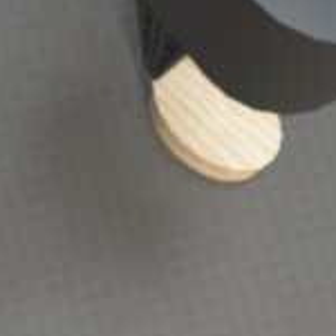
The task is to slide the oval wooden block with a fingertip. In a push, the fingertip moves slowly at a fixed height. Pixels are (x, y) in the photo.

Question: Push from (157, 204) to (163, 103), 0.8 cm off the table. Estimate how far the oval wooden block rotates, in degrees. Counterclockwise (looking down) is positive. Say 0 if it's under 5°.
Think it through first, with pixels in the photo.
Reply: In the photo, it goes mostly up.
The center of mass is at (212, 116). Projected to the push's height, it's at (209, 120).
The push's line passes left of the center of mass.
Pushing up, left of the center of mass, turns it clockwise.
Answer: -29
